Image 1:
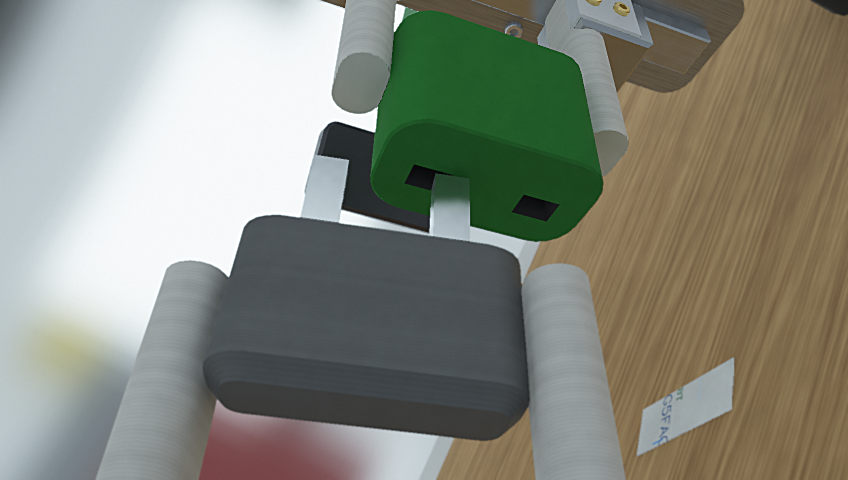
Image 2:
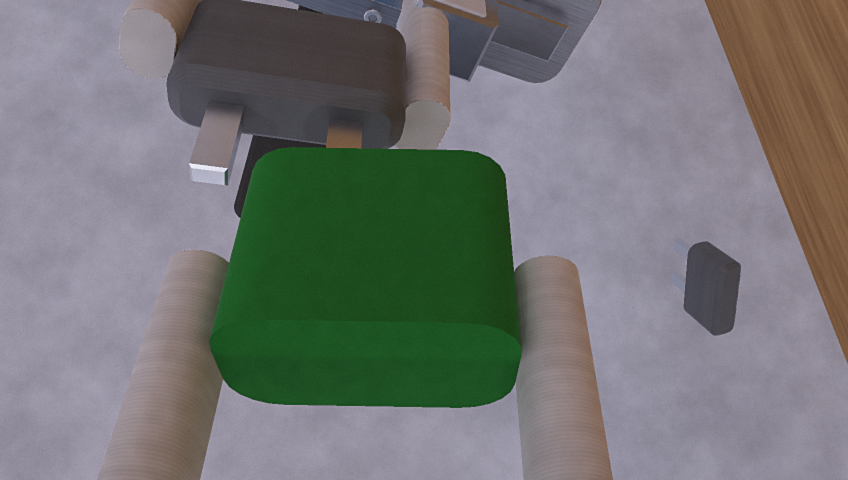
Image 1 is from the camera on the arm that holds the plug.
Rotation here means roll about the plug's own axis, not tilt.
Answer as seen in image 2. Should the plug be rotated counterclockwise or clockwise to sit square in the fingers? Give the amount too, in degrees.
10 deg clockwise
